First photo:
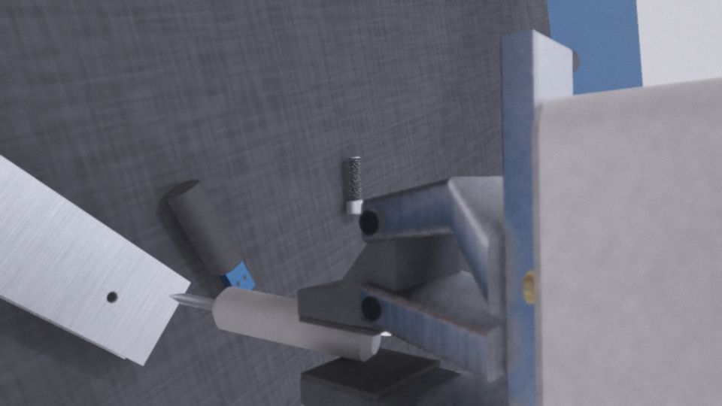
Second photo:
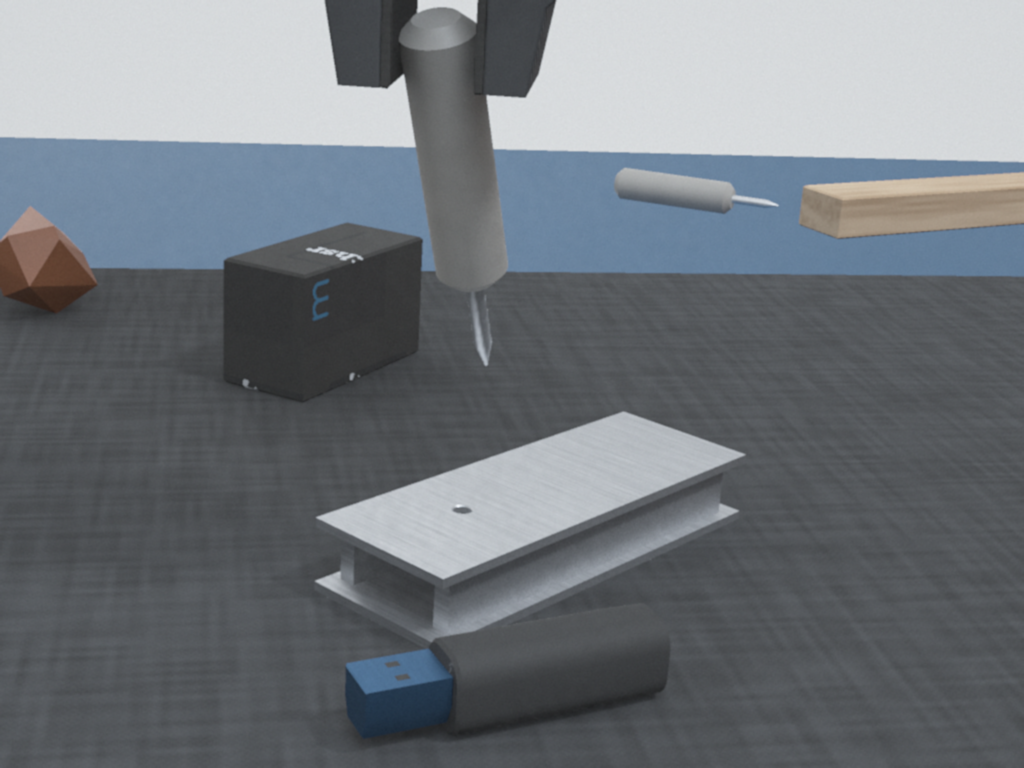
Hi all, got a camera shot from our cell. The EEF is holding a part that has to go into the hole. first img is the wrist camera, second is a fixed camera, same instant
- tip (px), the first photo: (169, 295)
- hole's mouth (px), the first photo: (112, 297)
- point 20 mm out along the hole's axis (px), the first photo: (149, 305)
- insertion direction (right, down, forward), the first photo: [-0.77, 0.01, 0.64]
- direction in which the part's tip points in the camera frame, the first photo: [-0.93, -0.11, 0.34]
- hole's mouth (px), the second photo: (462, 509)
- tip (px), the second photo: (486, 364)
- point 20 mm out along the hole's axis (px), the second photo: (468, 388)
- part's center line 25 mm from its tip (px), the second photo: (465, 222)
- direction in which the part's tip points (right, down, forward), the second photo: [0.10, 0.79, 0.61]
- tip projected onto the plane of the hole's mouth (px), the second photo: (477, 517)
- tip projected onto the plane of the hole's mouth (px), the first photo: (121, 286)

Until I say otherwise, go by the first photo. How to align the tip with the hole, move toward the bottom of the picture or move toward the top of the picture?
down

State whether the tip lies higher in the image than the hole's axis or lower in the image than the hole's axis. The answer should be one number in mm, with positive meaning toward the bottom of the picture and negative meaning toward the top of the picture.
-3.4

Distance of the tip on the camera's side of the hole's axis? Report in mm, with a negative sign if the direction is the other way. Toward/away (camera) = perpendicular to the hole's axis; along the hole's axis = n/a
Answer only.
-1.5

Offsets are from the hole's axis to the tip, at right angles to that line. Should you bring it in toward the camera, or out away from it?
In toward the camera

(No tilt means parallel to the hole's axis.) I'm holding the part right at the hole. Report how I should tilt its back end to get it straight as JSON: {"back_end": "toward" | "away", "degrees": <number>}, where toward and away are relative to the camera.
{"back_end": "toward", "degrees": 21}

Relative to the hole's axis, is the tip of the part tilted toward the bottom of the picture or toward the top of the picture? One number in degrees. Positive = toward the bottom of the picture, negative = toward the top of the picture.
0

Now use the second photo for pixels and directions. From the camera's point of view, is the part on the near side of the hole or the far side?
The near side.

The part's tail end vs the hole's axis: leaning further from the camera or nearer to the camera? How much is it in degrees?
nearer, 19°

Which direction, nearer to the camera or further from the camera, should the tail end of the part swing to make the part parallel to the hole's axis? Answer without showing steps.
further
